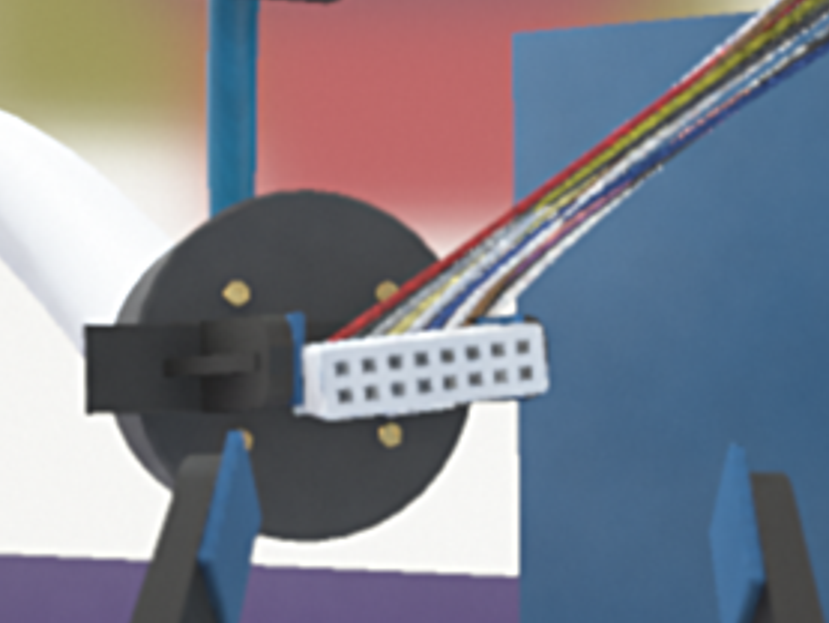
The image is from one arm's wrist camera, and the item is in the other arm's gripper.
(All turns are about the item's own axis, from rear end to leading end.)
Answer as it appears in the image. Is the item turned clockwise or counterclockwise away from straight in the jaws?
counterclockwise

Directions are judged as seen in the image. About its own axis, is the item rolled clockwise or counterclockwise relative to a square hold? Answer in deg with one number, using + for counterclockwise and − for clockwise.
6

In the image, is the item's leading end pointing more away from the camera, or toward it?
toward

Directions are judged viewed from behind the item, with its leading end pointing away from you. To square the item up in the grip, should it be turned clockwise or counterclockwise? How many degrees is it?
counterclockwise, 6 degrees

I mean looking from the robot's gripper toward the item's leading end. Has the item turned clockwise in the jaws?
yes
